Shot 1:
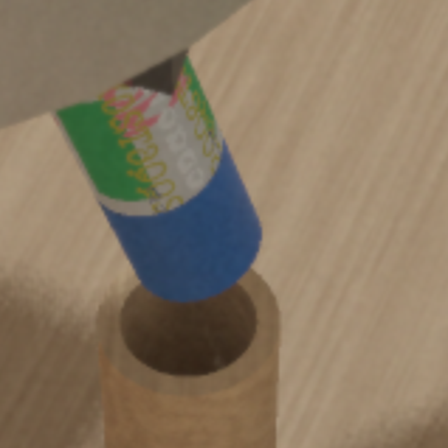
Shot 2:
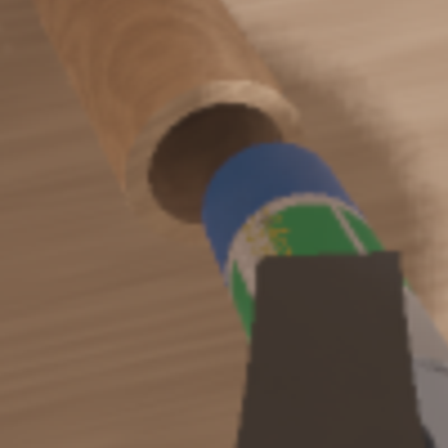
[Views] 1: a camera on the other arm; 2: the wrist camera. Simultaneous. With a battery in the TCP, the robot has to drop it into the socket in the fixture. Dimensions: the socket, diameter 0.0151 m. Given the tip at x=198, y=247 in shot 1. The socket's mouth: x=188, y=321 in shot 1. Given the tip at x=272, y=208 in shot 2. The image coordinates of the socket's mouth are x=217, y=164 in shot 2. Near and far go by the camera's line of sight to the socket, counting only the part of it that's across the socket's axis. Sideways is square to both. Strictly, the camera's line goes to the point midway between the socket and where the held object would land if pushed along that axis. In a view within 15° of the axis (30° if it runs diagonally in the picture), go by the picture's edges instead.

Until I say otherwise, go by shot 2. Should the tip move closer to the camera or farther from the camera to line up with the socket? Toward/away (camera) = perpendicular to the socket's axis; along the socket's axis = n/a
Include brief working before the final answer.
Shot 2: tip at x=272, y=208, socket at x=217, y=164
Shot 1: tip at x=198, y=247, socket at x=188, y=321
Let g be the gap along the axis, d the offset away from shot 2's camera, and s the offset to the right in shot 2
s ≈ 2.5 mm
In shot 2 it looks 6.6 mm out along the axis: 0.6 g + 0.8 d - 0.01 s = 6.6
In shot 1 it looks 1.2 mm across the axis (right is positive): 1.0 d = 1.2
Solving: g = 9.4 mm, d = 1.2 mm
Final answer: Closer
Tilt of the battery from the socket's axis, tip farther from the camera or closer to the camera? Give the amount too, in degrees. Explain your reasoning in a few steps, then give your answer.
Tip at x=272, y=208
10 mm back along its center line: x=291, y=244
If it were straight, that would be at x=306, y=264
The difference has a component of 22.0 px closer to the camera
At about 7.94 px/mm, that's 22.0 / 7.94 = 2.8 mm
Its rear end leans asin(2.8 / 10) = 16° that way, so its tip points farther from the camera
Final answer: 16° farther
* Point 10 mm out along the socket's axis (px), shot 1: x=187, y=263
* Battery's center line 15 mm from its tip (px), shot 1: x=155, y=160
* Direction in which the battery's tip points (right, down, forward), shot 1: [0.30, 0.41, 0.86]
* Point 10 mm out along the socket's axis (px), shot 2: x=247, y=216
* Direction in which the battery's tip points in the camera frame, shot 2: [-0.18, -0.28, 0.94]
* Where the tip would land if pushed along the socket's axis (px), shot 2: x=242, y=159
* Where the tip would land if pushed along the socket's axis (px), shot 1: x=198, y=302
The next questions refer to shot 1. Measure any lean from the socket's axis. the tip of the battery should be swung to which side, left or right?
left
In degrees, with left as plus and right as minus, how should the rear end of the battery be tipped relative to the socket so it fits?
-16°
